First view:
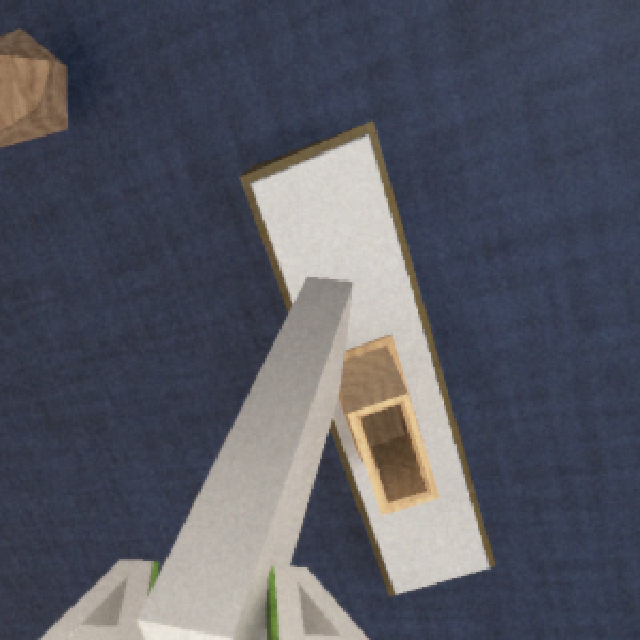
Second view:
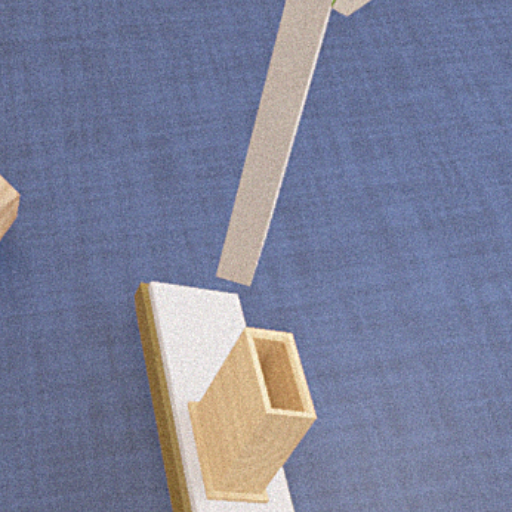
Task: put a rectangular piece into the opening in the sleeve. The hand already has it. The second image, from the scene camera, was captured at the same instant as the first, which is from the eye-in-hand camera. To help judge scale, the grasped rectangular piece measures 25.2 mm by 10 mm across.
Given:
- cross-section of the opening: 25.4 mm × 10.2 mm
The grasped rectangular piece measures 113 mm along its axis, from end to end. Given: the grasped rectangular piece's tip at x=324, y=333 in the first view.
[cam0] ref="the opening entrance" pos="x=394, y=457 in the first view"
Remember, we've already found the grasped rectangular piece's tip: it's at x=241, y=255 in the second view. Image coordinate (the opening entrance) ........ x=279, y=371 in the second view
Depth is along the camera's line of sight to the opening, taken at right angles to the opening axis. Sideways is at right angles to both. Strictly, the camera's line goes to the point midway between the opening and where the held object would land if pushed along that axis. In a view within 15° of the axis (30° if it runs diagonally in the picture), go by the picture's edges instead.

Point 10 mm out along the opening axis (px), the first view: x=400, y=475
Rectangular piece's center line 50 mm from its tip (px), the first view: x=284, y=442
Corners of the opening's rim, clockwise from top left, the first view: x=359, y=419, x=400, y=405, x=427, y=492, x=388, y=505
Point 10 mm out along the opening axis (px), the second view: x=294, y=348
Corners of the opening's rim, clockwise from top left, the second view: x=253, y=334, x=286, y=339, x=306, y=410, x=272, y=406
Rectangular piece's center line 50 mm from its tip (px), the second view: x=278, y=121
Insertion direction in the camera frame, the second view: [-0.40, 0.67, 0.63]
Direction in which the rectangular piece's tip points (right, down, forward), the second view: [-0.19, 0.68, 0.71]
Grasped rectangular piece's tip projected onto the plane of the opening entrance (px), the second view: x=233, y=269
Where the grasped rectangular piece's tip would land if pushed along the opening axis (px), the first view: x=322, y=325
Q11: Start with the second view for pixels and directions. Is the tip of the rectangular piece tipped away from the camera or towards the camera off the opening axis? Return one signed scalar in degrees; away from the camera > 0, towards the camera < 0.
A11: 7.3
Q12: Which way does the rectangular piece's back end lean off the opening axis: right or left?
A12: Left
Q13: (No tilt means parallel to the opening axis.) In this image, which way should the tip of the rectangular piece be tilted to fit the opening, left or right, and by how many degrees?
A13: Left, 10.2 degrees
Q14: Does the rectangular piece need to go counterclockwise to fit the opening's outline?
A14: Yes
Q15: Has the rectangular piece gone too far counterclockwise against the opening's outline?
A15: No
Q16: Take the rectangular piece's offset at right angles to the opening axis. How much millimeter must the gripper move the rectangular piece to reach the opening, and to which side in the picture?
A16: 26 mm to the right
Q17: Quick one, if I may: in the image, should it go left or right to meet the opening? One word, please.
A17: right
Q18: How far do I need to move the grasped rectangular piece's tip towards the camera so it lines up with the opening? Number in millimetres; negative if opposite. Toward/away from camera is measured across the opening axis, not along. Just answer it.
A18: 28
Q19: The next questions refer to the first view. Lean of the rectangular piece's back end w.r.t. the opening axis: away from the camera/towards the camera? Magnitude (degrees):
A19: Away, 0.6 degrees
